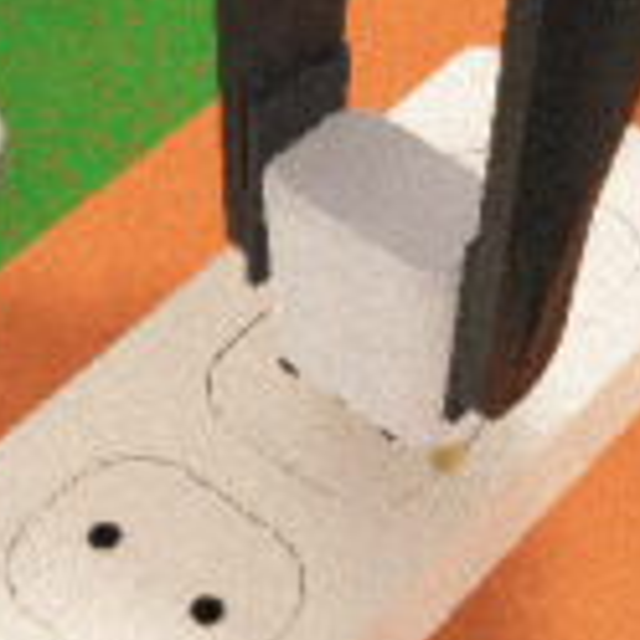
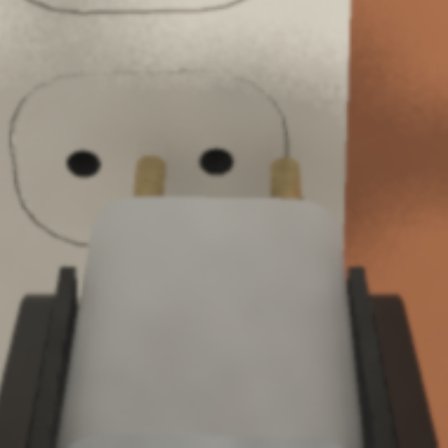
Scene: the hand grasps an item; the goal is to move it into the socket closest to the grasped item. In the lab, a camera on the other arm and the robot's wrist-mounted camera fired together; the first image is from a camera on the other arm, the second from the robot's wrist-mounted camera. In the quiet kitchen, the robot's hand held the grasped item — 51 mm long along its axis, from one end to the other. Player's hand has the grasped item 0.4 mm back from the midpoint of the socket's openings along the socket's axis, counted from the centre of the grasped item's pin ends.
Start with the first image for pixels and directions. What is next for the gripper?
Swing the item's back end 2° right, pivoting on its tip. Move the item 7.5 mm left and 6.2 mm away from the camera. Then slide it straight in.
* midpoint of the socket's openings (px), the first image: [345, 394]
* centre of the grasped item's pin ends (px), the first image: [396, 428]
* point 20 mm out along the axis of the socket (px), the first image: [347, 306]
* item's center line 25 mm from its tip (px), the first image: [394, 321]
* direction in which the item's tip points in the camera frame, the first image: [0.00, 0.56, 0.83]
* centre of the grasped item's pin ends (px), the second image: [218, 165]
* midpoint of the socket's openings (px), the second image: [149, 163]
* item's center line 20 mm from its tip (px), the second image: [215, 275]
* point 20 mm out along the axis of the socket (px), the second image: [140, 266]
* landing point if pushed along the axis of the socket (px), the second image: [218, 163]
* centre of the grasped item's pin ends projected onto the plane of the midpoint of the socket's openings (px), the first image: [396, 429]
